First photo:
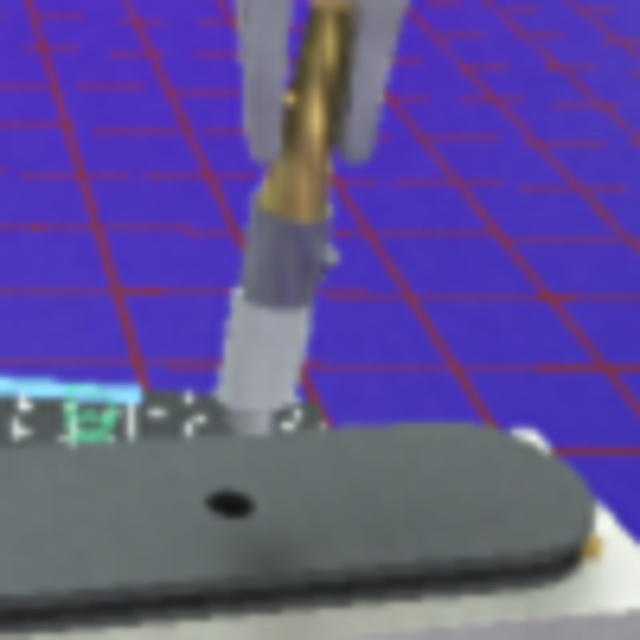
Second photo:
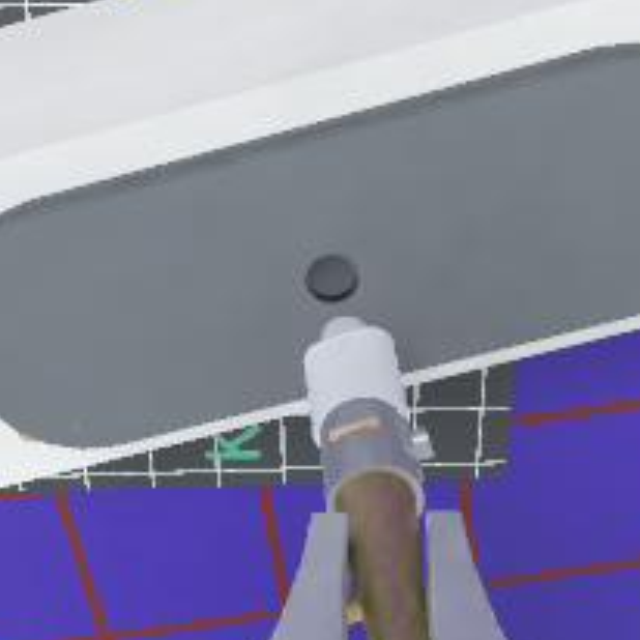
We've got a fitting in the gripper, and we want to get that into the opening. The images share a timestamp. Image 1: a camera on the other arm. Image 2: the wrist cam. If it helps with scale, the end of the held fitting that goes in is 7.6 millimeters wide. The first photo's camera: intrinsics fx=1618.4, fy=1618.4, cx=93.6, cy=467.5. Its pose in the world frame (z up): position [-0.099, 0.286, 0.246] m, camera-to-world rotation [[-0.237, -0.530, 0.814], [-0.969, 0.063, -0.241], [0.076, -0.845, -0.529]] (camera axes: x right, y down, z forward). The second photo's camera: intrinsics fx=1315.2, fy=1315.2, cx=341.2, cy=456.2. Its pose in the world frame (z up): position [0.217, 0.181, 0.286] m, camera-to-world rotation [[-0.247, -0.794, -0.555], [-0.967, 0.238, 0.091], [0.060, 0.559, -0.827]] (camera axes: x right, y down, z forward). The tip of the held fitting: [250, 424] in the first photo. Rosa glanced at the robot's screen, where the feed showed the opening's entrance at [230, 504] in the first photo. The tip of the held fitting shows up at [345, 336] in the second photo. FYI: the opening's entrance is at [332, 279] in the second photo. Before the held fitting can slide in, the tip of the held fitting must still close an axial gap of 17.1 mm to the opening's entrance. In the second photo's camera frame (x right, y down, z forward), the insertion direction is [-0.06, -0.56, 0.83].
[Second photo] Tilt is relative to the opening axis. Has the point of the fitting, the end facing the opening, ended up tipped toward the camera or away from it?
Toward the camera

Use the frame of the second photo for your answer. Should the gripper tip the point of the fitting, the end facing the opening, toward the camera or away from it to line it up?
Away from it

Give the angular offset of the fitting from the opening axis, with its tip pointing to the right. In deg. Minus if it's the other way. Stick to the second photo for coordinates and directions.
-1
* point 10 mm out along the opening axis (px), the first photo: [237, 455]
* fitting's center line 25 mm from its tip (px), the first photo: [275, 293]
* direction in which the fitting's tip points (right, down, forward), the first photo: [-0.11, 0.82, 0.57]
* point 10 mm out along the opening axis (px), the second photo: [335, 307]
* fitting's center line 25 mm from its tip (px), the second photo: [362, 432]
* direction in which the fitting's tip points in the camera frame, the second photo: [-0.09, -0.60, 0.80]
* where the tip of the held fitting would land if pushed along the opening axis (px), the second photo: [339, 285]
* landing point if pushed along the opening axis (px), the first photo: [237, 508]
